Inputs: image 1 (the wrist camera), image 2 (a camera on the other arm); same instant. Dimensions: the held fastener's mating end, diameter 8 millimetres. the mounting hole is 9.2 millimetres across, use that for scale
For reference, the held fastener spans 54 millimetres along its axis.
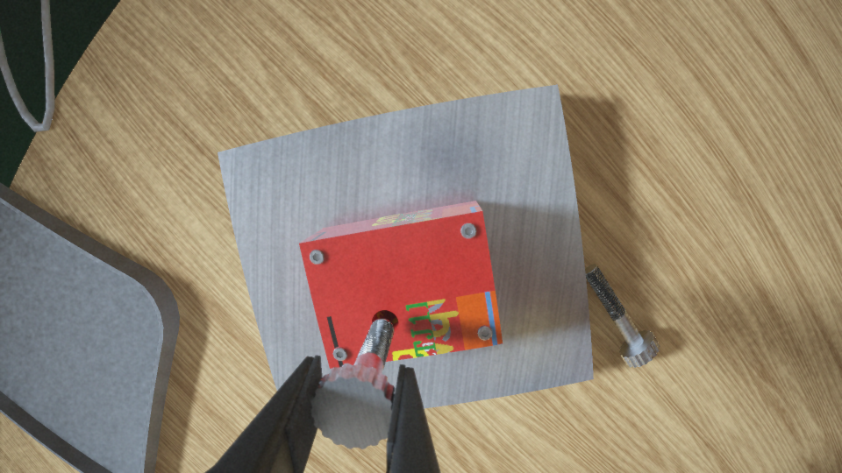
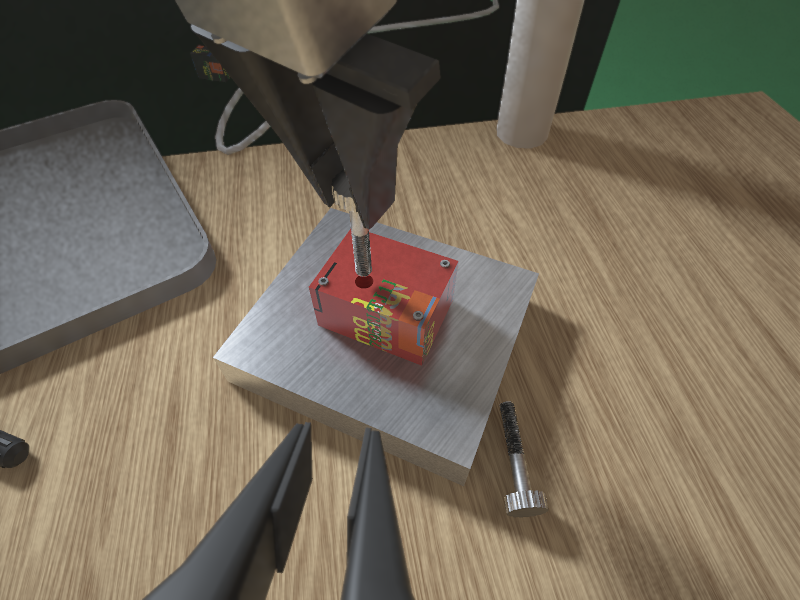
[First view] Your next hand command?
It's lined up and straight, so slide it straight in.
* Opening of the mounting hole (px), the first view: (385, 322)
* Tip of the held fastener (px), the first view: (382, 329)
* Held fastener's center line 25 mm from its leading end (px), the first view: (370, 361)
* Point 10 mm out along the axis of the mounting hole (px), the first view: (381, 333)
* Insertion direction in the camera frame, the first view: [0.05, -0.17, 0.98]
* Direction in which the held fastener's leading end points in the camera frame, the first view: [0.05, -0.17, 0.98]
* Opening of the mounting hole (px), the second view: (364, 281)
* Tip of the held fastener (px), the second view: (363, 271)
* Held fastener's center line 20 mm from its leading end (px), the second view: (361, 242)
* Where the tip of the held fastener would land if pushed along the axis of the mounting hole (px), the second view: (364, 280)
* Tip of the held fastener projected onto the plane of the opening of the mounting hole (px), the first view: (385, 321)
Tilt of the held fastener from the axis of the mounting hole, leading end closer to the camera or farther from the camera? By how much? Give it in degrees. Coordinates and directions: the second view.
0°
